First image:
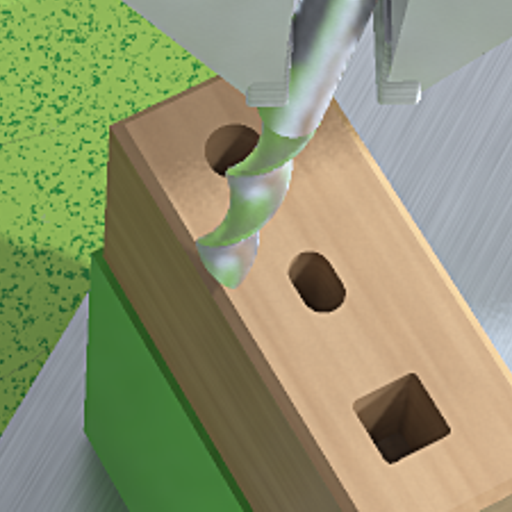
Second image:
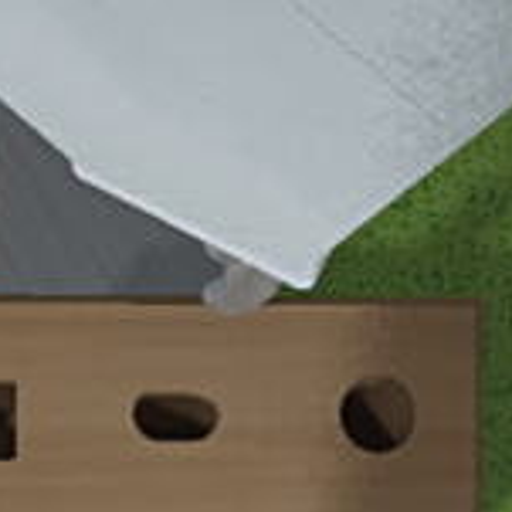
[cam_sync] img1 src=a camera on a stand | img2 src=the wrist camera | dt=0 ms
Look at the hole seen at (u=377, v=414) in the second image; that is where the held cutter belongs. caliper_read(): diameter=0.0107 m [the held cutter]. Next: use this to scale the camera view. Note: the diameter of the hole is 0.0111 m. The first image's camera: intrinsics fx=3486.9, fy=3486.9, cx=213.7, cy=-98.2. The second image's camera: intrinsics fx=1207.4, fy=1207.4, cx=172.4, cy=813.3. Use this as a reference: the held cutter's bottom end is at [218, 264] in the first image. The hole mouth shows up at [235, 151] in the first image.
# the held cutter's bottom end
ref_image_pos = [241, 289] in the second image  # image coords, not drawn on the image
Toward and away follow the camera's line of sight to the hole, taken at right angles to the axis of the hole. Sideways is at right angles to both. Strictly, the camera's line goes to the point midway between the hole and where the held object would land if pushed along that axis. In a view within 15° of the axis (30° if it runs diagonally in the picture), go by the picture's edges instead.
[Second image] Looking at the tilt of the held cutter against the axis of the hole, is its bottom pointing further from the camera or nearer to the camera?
Further
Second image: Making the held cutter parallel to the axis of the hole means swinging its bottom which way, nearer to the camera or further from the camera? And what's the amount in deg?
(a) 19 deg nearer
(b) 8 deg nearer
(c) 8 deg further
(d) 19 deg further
b
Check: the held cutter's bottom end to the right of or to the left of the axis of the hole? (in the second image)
Left
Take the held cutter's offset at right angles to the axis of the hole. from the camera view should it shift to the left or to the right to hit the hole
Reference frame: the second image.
to the right
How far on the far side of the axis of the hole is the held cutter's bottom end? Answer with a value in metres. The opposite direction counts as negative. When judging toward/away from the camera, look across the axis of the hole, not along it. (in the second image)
+0.0026
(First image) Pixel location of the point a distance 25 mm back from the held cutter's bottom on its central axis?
[247, 201]
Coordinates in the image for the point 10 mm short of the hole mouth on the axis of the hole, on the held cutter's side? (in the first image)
[238, 125]
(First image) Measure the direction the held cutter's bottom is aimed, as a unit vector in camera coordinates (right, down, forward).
[-0.19, 0.51, 0.84]
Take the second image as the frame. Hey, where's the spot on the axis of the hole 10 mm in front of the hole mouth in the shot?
[394, 395]
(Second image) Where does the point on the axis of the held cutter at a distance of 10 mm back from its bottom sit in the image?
[244, 272]
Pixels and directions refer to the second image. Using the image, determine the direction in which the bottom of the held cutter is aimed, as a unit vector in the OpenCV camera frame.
[0.02, -0.20, 0.98]
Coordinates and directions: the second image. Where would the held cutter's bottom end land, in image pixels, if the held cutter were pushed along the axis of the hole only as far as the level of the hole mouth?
[236, 304]
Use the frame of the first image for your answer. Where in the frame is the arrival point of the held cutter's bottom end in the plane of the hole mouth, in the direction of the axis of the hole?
[217, 278]
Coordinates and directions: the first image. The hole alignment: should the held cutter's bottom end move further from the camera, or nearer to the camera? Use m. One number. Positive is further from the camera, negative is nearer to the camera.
+0.0253
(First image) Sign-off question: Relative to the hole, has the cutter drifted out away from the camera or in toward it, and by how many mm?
In toward the camera, 25.3 mm
